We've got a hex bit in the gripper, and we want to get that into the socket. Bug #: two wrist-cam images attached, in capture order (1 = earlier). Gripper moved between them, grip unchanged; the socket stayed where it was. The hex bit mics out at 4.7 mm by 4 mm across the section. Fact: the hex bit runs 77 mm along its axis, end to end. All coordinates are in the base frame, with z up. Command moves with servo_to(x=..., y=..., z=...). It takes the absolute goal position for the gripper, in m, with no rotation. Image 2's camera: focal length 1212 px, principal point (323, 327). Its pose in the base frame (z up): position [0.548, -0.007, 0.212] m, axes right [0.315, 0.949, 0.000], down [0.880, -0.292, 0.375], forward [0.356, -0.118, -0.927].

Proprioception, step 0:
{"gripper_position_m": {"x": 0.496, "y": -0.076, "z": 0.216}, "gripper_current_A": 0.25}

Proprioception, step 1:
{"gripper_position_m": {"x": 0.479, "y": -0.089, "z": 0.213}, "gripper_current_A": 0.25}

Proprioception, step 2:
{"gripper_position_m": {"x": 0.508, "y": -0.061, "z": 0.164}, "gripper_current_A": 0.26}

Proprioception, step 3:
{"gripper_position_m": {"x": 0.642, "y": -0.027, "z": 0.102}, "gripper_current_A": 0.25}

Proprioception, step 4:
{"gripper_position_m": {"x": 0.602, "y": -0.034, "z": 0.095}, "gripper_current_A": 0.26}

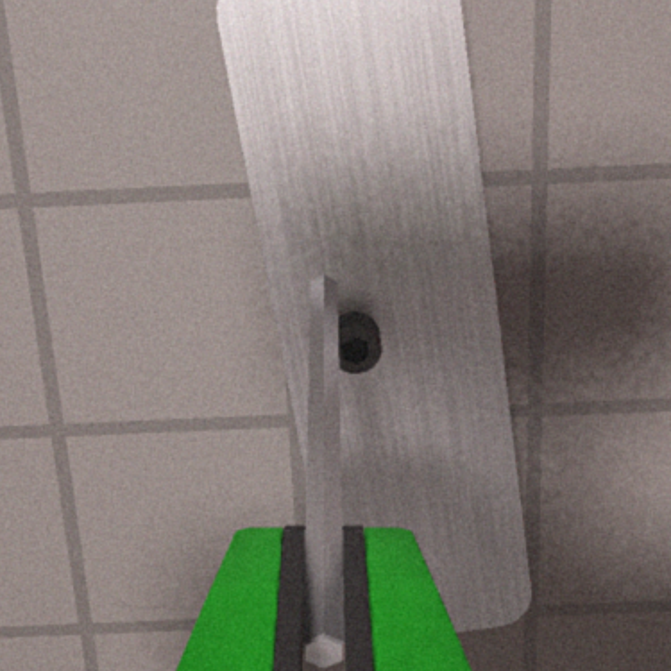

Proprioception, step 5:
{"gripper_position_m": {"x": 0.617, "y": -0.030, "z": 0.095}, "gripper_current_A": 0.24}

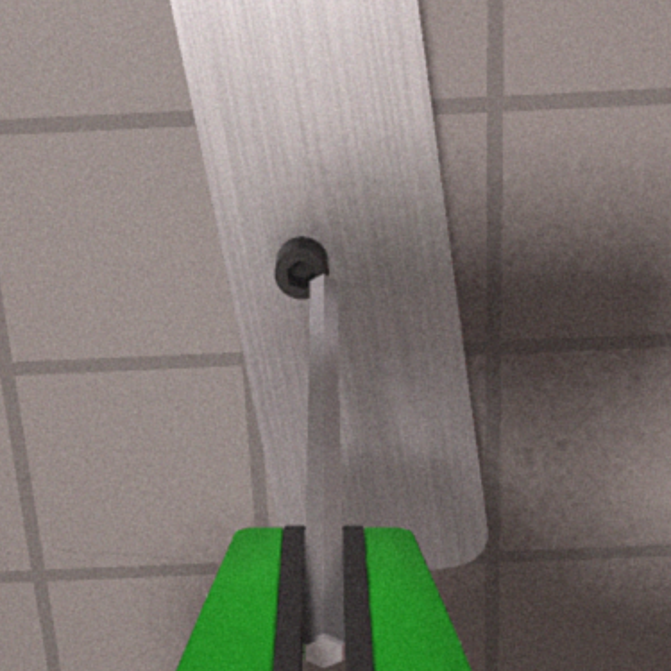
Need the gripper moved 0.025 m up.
servo_to(x=0.617, y=-0.030, z=0.120)

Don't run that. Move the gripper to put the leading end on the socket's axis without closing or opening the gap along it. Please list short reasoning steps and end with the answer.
Now at {"x": 0.617, "y": -0.030, "z": 0.095}
Move by {"x": 0.000, "y": -0.004, "z": 0.000}
x: 0.617 + 0.000 = 0.617
y: -0.030 - 0.004 = -0.034
z: 0.095 + 0.000 = 0.095
=> servo_to(x=0.617, y=-0.034, z=0.095)

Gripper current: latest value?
0.24 A
